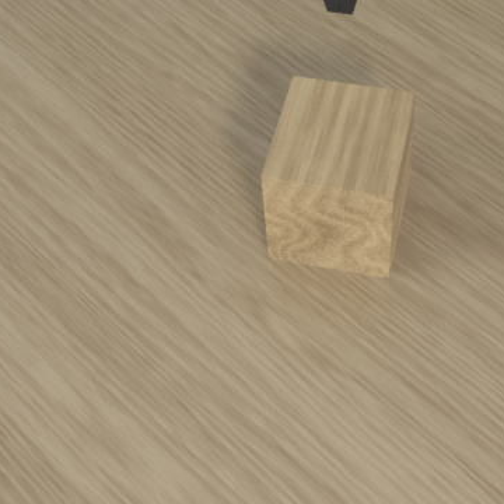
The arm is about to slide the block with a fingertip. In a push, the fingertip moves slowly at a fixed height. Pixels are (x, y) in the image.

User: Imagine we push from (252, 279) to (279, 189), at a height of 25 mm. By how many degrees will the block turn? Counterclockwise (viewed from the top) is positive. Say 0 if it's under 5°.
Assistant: -14
